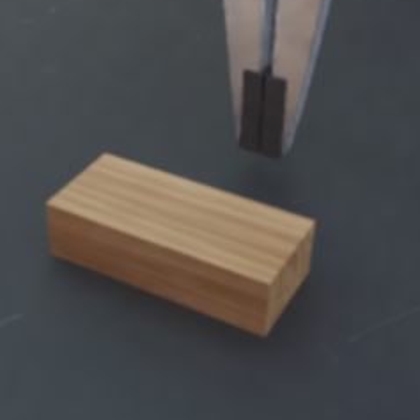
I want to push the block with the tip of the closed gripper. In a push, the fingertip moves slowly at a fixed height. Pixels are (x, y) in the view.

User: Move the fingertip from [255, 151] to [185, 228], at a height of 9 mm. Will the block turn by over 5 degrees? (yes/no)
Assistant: no
